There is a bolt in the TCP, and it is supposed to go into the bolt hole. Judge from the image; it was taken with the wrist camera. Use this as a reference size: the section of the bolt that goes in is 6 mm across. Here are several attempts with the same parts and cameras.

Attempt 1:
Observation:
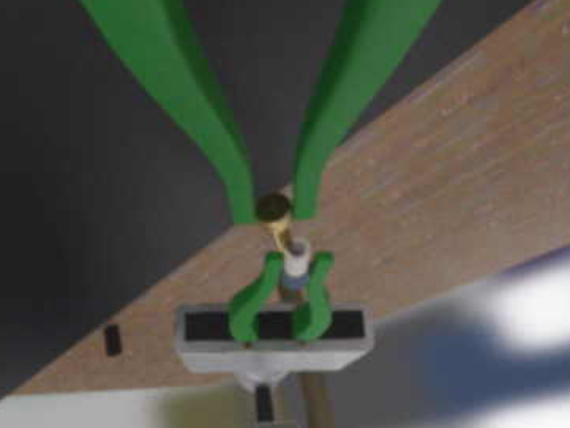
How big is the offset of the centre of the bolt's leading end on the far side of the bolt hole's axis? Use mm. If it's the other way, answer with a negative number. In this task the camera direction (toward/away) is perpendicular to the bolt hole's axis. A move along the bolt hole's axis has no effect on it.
0
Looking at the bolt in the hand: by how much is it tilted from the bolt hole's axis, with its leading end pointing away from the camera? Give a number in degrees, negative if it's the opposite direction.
2
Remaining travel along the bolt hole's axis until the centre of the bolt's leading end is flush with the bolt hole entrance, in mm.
2 mm

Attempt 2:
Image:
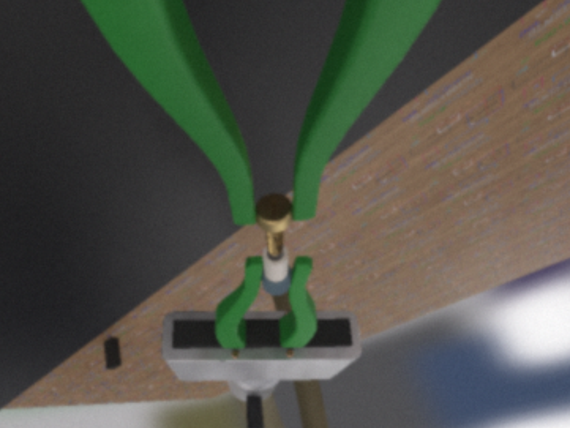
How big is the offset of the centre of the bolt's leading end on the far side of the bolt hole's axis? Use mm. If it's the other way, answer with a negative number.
0
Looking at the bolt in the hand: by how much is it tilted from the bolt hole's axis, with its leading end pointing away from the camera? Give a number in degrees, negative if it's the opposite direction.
0
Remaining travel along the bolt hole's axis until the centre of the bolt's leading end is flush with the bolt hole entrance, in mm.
4 mm

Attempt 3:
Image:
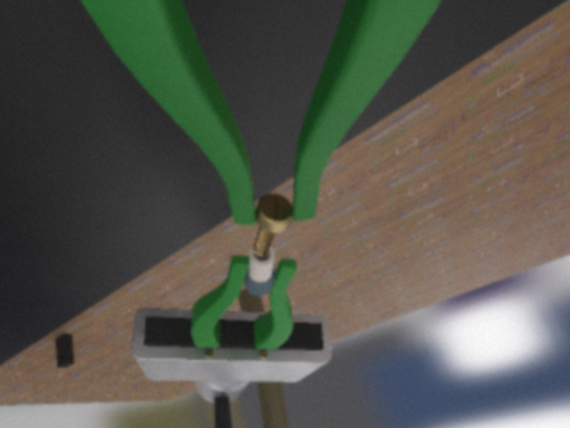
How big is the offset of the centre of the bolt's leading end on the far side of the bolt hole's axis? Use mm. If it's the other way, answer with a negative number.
-1
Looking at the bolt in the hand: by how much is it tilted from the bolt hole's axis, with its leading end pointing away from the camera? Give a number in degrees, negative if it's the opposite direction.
-2
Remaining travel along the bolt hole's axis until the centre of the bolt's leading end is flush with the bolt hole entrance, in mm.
5 mm

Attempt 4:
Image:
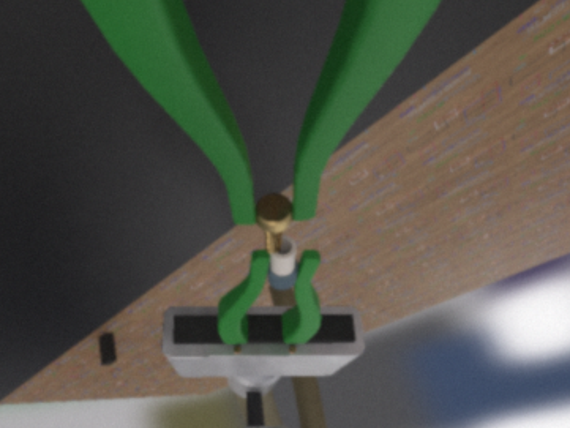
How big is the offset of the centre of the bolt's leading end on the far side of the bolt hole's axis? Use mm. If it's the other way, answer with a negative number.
0
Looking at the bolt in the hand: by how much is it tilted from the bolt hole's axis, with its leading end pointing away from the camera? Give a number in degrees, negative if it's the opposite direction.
1
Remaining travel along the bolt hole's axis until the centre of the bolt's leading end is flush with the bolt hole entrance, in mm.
0 mm

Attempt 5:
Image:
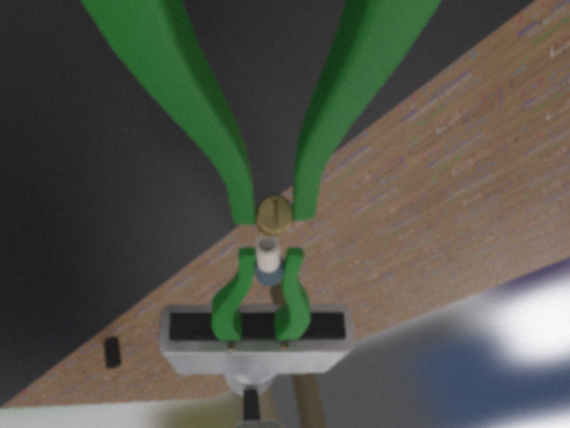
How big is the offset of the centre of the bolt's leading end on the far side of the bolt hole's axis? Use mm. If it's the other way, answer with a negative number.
1
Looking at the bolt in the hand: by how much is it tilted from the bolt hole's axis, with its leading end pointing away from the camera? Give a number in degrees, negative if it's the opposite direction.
25
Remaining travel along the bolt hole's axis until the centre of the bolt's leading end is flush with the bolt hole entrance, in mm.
8 mm

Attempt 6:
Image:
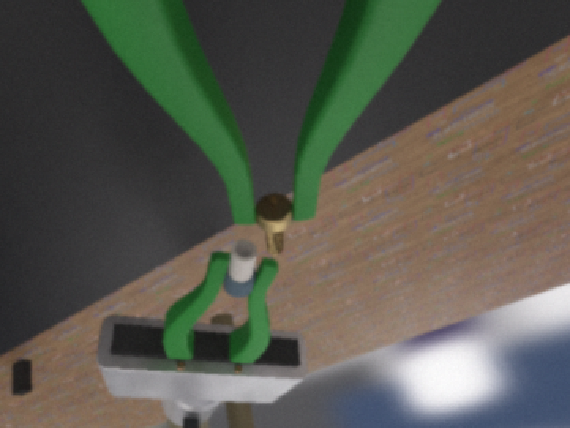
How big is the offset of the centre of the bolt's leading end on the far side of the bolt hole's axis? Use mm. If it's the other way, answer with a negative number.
3
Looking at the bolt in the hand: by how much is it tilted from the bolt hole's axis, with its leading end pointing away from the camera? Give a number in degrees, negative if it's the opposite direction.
9
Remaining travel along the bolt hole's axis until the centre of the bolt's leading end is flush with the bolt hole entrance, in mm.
1 mm

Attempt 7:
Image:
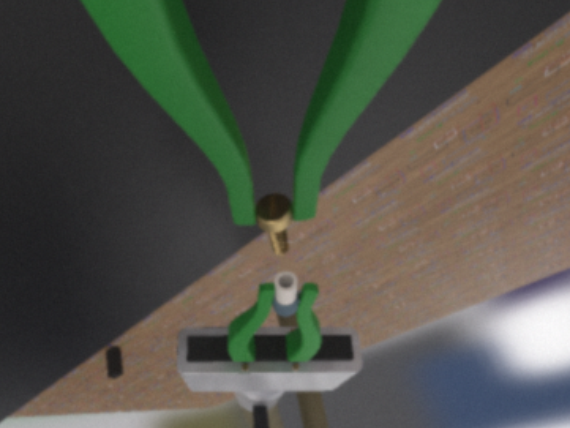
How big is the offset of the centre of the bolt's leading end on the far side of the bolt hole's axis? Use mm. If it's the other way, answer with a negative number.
1
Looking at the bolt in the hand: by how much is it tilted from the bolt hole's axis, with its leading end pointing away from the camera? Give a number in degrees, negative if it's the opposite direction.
1
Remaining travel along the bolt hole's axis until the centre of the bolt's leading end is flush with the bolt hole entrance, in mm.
23 mm

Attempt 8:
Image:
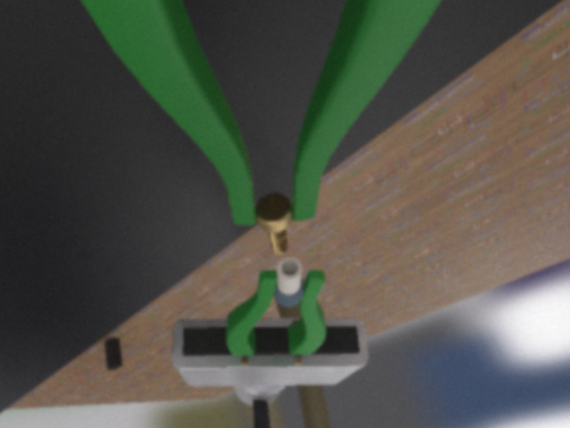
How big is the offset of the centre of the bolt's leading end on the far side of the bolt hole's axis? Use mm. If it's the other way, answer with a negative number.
3
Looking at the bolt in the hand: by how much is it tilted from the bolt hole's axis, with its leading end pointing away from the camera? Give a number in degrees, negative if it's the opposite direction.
1
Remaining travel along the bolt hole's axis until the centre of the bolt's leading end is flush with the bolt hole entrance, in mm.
9 mm
